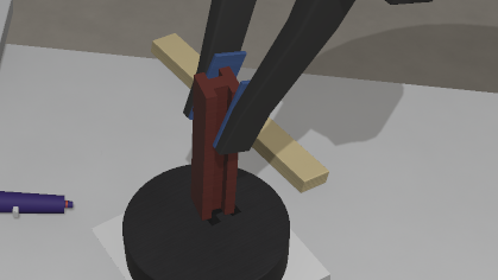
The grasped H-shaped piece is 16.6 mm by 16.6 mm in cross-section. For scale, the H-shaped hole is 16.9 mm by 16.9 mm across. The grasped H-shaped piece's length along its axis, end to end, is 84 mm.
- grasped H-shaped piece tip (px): [212, 204]
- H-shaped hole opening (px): [217, 207]
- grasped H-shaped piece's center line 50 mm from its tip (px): [215, 135]
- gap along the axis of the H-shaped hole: 2 mm
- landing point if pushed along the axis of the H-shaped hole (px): [212, 206]
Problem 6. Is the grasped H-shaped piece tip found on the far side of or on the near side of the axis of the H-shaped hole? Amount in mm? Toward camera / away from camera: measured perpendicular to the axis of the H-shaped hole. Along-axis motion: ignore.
far side, 1 mm
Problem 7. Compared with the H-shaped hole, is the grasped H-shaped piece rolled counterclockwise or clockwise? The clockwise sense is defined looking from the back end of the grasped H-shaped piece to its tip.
clockwise
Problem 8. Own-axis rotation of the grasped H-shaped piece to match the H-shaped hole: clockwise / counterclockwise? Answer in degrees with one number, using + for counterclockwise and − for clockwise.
12
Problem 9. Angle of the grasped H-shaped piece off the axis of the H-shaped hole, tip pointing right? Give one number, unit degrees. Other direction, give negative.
-2
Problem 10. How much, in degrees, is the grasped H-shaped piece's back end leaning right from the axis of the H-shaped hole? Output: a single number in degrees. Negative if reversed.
2
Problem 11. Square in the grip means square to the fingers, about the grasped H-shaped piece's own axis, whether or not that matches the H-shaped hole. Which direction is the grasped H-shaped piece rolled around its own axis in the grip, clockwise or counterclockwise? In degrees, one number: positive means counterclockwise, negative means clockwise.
-12
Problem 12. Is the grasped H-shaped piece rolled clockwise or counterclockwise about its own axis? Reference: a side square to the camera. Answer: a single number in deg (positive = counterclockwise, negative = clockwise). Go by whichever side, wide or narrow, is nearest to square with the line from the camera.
22
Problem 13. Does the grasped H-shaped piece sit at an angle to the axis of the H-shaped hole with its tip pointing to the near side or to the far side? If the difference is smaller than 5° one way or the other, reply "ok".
ok
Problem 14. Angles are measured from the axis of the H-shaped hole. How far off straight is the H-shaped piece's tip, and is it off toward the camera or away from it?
2°, toward the camera
